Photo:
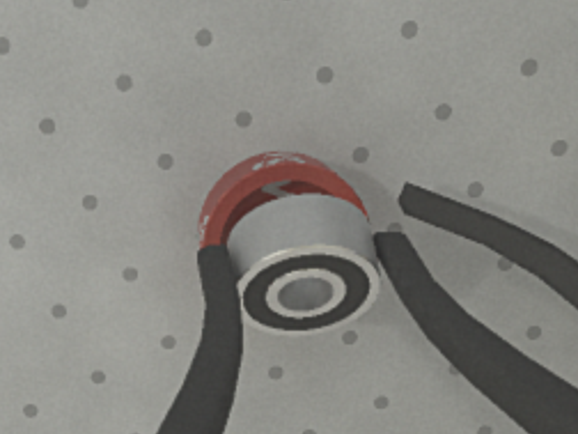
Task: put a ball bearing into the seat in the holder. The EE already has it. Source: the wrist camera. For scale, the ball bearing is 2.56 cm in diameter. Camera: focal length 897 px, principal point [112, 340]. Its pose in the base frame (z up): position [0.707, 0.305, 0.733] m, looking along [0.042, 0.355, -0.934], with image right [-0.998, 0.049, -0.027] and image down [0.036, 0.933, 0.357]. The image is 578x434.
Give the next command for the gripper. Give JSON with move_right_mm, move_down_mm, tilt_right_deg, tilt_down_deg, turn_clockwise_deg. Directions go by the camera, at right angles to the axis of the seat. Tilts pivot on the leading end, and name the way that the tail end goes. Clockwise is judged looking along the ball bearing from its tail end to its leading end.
{"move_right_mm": 0.6, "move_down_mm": 4.6, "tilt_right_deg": -1, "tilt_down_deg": -35, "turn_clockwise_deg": 0}
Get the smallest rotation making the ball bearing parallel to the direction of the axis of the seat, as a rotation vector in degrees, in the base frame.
[35, 0, 0]
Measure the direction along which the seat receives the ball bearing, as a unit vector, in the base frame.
[0.00, 0.00, -1.00]
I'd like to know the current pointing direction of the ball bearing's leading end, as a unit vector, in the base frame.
[-0.01, -0.57, -0.82]
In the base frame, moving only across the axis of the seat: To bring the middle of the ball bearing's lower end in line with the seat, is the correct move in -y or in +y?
+y
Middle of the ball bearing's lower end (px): [297, 243]
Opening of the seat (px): [286, 247]
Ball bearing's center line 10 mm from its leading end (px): [304, 287]
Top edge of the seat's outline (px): [291, 180]
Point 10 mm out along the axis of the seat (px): [294, 260]
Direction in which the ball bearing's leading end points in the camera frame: [0.00, -0.82, 0.57]
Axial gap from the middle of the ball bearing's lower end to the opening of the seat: 15.0 mm
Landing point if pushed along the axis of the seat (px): [285, 224]
